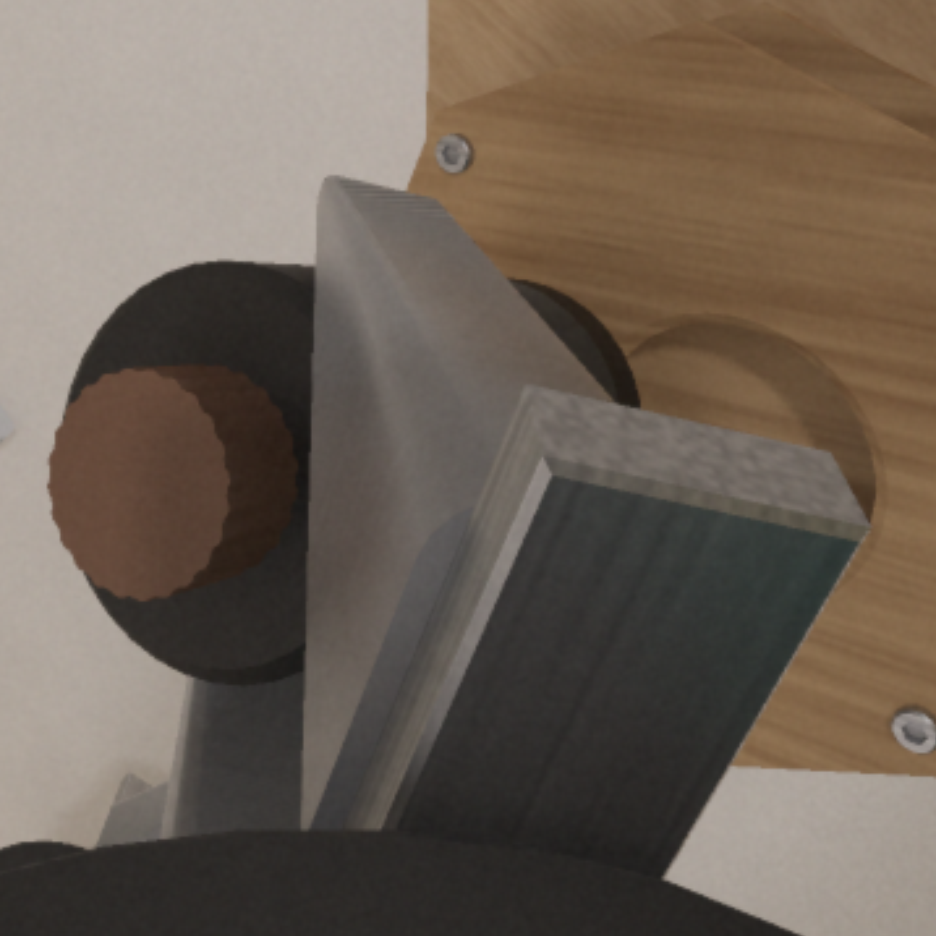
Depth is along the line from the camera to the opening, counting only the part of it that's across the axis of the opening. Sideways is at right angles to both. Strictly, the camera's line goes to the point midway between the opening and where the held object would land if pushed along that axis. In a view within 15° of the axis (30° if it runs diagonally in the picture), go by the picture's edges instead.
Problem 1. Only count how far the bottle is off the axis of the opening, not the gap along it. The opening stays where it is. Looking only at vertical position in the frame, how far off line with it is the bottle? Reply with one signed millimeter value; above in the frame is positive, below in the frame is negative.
+25.2 mm
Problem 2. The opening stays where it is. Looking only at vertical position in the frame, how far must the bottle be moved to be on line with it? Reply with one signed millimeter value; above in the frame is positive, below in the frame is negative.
-25.2 mm
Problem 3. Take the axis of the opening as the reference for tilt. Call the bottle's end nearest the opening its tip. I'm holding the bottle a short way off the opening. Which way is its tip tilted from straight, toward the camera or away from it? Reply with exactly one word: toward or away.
away
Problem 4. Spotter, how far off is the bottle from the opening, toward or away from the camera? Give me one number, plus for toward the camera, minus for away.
-12.4 mm
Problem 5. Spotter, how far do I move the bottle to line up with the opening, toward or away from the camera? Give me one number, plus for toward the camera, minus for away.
+12.4 mm
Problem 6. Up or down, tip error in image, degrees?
Down 7°
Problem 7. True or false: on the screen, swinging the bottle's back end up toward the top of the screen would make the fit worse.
True
